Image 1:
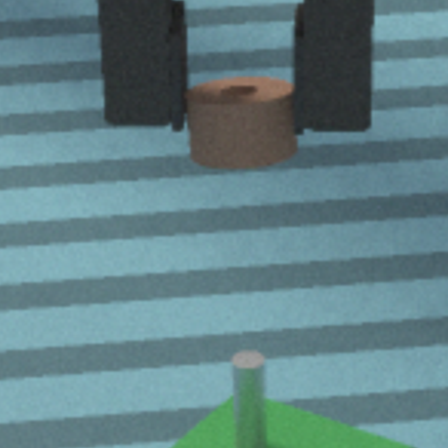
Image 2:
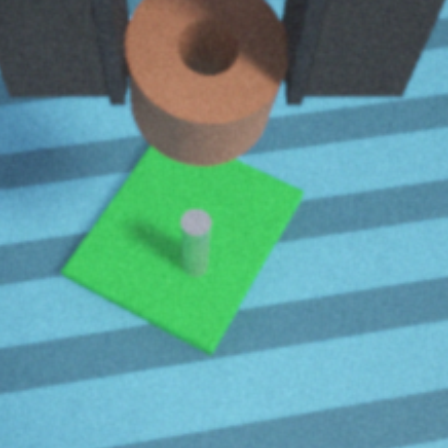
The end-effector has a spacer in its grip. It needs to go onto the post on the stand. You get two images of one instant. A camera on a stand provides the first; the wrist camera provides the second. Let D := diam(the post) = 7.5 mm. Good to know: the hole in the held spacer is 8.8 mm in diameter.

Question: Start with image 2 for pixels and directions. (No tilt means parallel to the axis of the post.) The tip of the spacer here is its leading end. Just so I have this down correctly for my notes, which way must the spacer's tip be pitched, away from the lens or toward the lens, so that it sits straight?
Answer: Toward

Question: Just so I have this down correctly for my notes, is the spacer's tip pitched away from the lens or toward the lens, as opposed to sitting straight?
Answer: Away

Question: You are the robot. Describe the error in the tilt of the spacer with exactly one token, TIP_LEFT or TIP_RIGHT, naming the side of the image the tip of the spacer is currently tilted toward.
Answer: TIP_LEFT

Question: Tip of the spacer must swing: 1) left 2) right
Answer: 2

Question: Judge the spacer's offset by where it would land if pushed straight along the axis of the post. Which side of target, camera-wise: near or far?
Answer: Near.

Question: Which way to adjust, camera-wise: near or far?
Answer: Far.

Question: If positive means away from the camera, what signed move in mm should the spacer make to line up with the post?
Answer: +5.8 mm
